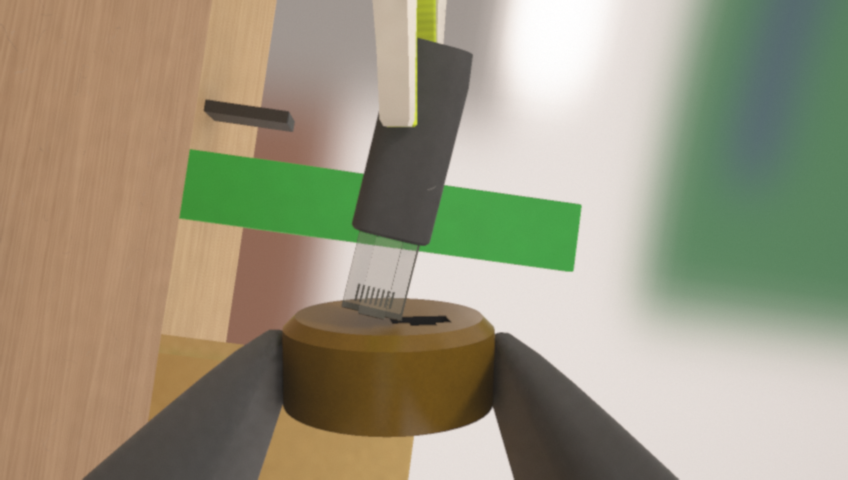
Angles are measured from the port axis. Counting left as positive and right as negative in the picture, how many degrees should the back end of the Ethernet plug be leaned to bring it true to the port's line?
13.3°
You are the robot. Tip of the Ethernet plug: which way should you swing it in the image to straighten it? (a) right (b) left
a
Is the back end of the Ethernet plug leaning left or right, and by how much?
Right, 13.3°
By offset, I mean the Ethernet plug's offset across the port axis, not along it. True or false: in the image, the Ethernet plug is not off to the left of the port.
False
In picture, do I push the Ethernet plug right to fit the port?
Yes
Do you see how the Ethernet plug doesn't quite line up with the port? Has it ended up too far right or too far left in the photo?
It's ended up too far left.
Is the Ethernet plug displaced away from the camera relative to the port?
No
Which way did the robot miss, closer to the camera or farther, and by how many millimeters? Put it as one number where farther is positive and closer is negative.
-4.2 mm
